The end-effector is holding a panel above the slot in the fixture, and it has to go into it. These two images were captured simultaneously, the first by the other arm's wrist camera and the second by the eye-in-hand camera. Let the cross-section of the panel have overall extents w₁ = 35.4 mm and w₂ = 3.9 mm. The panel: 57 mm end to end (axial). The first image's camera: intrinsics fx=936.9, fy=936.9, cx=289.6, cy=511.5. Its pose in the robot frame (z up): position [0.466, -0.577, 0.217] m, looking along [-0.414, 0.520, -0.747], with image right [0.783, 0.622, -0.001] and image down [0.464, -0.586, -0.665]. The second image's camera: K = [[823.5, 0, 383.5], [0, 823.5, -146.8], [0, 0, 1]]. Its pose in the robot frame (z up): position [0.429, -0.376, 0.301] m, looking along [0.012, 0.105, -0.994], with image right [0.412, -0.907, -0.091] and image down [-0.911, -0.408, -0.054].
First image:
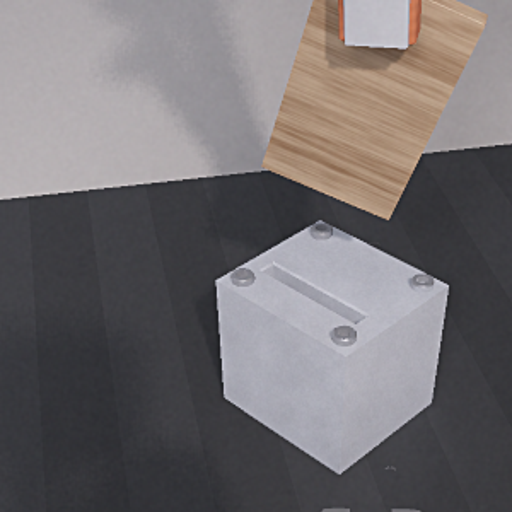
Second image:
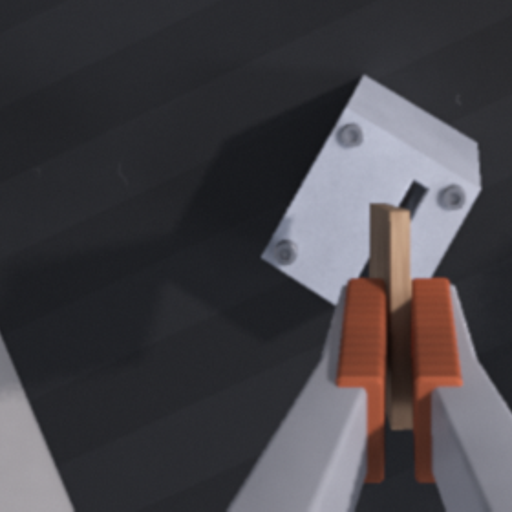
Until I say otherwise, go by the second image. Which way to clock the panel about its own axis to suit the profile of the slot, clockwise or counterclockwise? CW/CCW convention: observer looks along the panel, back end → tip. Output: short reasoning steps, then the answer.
Across its tip, its midline runs from (369, 280) to (385, 279)
Matched to the slot, that would run from (370, 275) to (383, 284)
So it's rolled about 30° counterclockwise
Final answer: clockwise
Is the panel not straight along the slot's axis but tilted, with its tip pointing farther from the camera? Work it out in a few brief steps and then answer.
Tip at (377, 279)
50 mm back along its center line: (397, 309)
If it were straight, that would be at (350, 402)
The difference has a component of 91.7 px closer to the camera
At about 5.36 px/mm, that's 91.7 / 5.36 = 17.1 mm
Its back end leans asin(17.1 / 50) = 20° that way, so its tip points farther from the camera
Final answer: yes
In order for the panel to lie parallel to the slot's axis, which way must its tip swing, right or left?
right
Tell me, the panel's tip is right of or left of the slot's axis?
left
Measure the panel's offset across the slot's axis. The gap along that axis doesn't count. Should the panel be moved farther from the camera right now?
Yes
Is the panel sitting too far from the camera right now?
No
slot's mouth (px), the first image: (312, 291)
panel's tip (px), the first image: (327, 189)
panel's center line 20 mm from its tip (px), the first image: (351, 128)
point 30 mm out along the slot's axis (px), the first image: (314, 194)
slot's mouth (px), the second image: (388, 240)
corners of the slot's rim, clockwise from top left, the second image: (412, 180), (427, 189), (364, 299), (350, 290)
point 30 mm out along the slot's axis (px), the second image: (378, 289)
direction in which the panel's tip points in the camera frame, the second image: [-0.08, 0.36, 0.93]
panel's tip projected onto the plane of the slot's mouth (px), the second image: (388, 228)
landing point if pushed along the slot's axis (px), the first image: (323, 292)
